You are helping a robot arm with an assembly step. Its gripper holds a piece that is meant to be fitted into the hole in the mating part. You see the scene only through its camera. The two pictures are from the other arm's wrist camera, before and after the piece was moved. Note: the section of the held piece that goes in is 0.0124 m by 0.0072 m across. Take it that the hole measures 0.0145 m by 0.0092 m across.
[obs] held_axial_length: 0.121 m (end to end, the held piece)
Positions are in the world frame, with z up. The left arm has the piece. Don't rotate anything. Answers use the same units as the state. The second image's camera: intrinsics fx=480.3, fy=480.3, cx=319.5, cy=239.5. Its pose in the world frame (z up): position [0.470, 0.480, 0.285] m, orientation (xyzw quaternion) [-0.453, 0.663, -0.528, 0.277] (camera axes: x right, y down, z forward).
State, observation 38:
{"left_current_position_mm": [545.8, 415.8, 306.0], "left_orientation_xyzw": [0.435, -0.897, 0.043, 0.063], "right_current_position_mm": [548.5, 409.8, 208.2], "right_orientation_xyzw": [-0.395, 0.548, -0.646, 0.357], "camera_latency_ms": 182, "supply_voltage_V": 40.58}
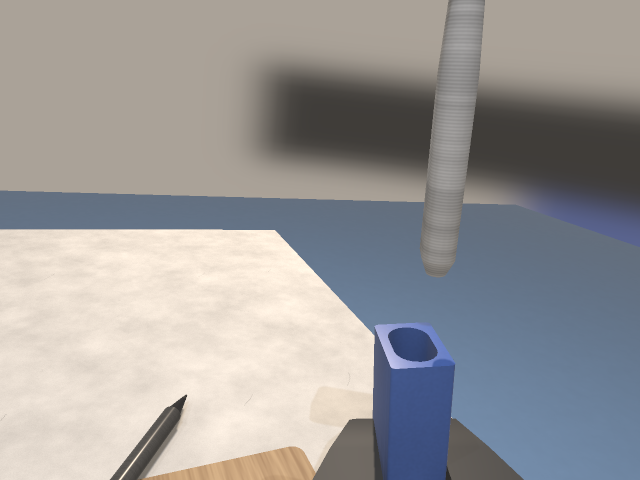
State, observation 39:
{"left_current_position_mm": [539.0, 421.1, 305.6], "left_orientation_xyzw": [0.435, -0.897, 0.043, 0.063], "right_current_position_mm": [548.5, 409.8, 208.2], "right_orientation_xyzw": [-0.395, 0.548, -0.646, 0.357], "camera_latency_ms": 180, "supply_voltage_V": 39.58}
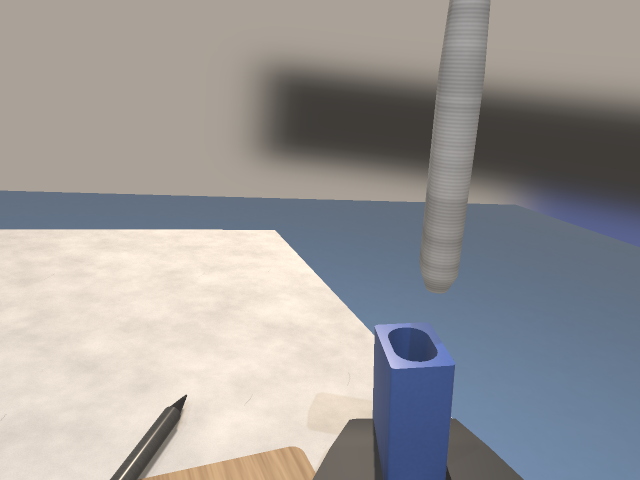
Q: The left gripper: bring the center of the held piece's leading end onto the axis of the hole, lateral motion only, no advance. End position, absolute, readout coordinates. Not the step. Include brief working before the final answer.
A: Now at [539.0, 421.1, 305.6]
Move by [2.5, 3.3, -0.5]
x: 539.0 + 2.5 = 541.5
y: 421.1 + 3.3 = 424.4
z: 305.6 - 0.5 = 305.1
Final answer: [541.5, 424.4, 305.1]
